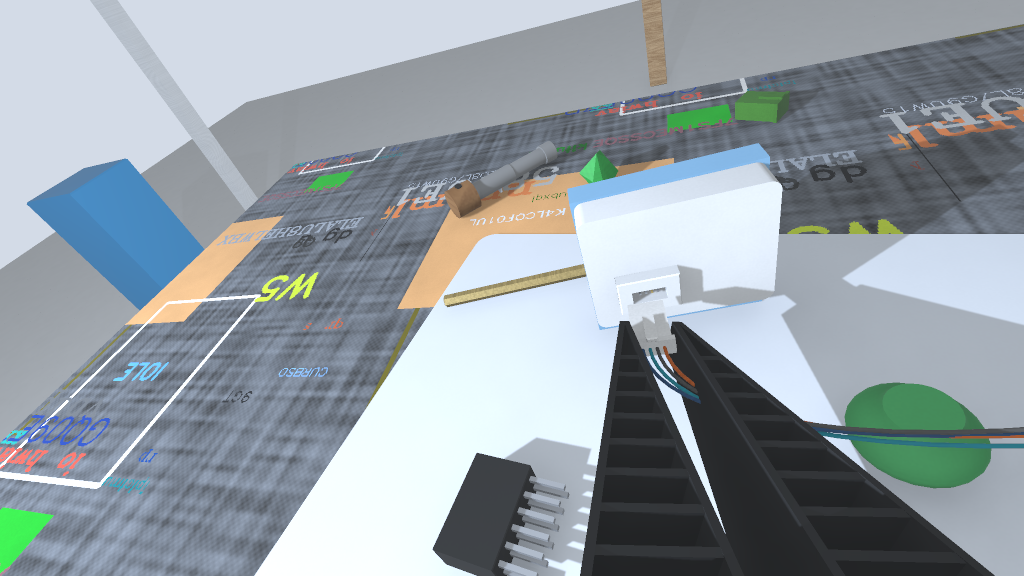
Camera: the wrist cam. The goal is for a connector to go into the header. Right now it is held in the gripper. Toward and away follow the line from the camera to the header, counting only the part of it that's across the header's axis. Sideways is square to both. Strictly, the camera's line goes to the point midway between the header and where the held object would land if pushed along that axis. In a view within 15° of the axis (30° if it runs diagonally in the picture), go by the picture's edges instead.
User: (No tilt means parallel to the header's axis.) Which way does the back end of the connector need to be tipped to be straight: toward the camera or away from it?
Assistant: The back end needs to be tipped away from the camera.
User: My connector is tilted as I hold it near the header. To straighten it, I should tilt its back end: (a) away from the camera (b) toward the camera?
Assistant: a
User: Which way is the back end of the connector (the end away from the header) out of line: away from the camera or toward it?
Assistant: Toward it
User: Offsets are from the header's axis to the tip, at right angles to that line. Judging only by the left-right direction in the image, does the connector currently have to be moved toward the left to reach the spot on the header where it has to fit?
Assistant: No
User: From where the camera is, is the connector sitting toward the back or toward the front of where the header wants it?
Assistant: front
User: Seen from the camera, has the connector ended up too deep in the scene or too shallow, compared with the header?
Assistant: Too shallow
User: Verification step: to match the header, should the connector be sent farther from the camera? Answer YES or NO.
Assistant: YES
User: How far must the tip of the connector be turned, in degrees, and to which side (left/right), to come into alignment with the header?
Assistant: 2 degrees, left
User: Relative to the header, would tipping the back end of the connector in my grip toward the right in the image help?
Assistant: Yes
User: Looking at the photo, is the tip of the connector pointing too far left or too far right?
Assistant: It's pointing too far right.
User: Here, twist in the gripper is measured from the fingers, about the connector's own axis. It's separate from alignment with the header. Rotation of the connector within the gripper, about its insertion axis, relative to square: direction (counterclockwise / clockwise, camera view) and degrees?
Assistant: counterclockwise, 15°
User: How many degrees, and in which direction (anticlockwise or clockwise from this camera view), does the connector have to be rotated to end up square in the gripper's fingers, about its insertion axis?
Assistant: 15°, clockwise
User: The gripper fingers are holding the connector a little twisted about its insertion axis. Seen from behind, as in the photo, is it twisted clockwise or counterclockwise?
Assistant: Counterclockwise
